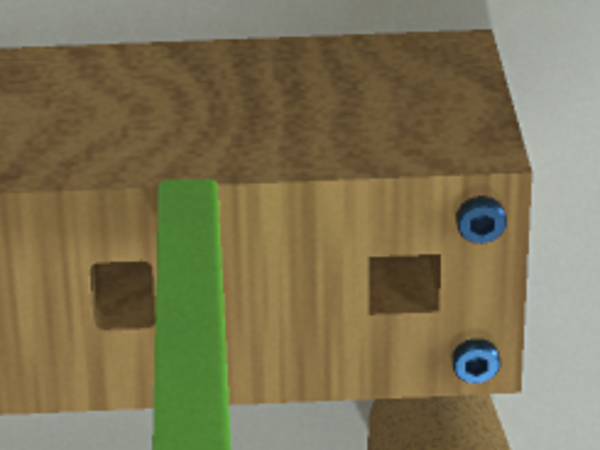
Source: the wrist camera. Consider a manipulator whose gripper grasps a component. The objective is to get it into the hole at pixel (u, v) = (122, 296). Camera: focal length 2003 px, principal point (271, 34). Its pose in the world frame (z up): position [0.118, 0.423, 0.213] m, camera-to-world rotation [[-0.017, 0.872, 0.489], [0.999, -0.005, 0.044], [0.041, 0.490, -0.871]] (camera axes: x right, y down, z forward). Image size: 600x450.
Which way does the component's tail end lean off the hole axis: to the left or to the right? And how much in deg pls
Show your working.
Leading end at (188, 215)
30 mm back along its center line: (190, 339)
If it were straight, that would be at (190, 395)
The difference has a component of 1.2 px to the left
At about 10.63 px/mm, that's 1.2 / 10.63 = 0.1 mm
Its tail end leans asin(0.1 / 30) = 0° that way
Final answer: 0 degrees

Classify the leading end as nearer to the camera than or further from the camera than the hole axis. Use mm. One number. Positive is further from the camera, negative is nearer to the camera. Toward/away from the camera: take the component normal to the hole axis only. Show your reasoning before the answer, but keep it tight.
Leading end at (188, 215), hole at (122, 296)
Gap along the axis ≈ 1.8 mm
Pushed straight in, it lands at (188, 206)
Its miss has a component of 90.8 px nearer to the camera
Scale that way ≈ 7.43 px/mm
Offset = 90.8 / 7.43 = 12.2 mm
Final answer: -12.2

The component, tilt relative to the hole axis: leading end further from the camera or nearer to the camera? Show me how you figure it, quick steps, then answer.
If it were straight, the component would be seen about 34° from end-on
It's seen about 23° from end-on
Its tail end leans 34 - 23 = 11° nearer to the camera, so its leading end points further from the camera
Final answer: further

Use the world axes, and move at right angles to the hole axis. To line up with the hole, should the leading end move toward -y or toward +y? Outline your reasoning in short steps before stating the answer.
Move to the right ≈ -7.1 mm, along [0.03, 1.00, 0.00]
Move further from the camera ≈ 12.2 mm, along [1.00, -0.03, 0.00]
y: -7.1 × 1.0 + 12.2 × -0.03 = -7.5 mm
Final answer: -y

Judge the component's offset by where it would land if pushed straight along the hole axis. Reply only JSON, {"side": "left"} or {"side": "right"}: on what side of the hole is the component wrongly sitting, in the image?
{"side": "right"}

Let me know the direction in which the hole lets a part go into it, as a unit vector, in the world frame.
[0.00, 0.00, -1.00]

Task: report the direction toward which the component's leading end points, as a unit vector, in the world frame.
[0.21, 0.00, -0.98]

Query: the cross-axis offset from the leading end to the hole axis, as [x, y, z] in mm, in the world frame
[12.0, -7.4, 0.0]

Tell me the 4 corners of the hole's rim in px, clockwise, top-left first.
(88, 263), (151, 261), (155, 328), (94, 330)

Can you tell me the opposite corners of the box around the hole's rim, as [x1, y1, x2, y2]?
[88, 261, 155, 330]

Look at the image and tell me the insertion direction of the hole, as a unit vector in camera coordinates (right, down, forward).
[-0.04, -0.49, 0.87]

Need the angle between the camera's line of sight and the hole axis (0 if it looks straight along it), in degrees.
37 degrees

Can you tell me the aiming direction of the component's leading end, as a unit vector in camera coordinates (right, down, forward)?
[-0.05, -0.30, 0.95]

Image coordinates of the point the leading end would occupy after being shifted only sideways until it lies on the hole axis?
(122, 306)
